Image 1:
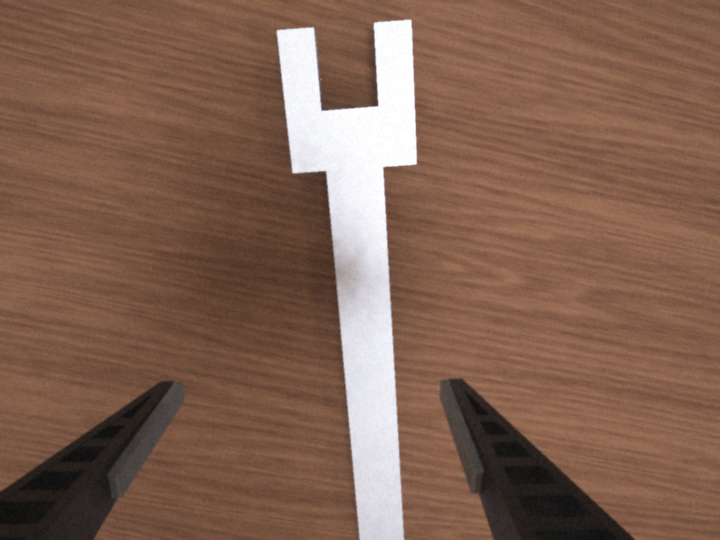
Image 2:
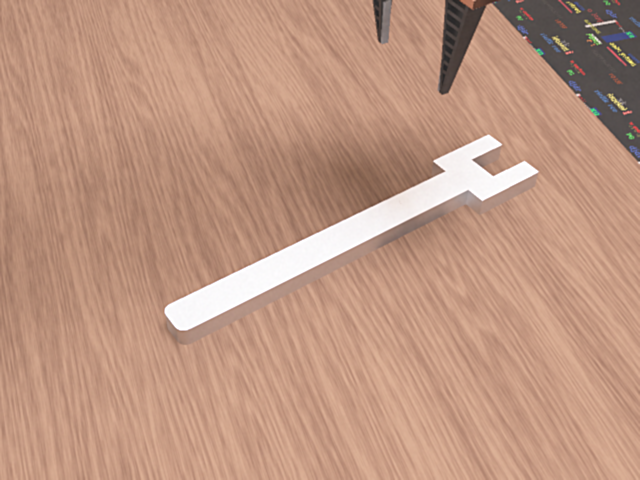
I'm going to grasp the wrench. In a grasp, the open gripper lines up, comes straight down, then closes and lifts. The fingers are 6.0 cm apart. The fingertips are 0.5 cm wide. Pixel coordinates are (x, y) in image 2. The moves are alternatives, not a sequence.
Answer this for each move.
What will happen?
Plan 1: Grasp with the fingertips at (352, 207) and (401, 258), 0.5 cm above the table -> It's held firmly, and lifts cleanly.
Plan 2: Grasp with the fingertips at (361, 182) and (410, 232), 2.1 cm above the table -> The fingers miss it, and close on air.
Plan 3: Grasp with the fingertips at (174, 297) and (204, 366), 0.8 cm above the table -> It swings in the fingers, since they grip too far from its center of mass.
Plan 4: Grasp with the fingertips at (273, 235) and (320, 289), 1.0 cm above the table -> It swings in the fingers, since they grip too far from its center of mass.
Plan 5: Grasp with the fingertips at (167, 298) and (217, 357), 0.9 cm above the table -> It swings in the fingers, since they grip too far from its center of mass.
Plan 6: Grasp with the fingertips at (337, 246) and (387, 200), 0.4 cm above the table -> A finger hits the wrench on the way in.
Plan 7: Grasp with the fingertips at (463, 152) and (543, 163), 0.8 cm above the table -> A finger hits the wrench on the way in.
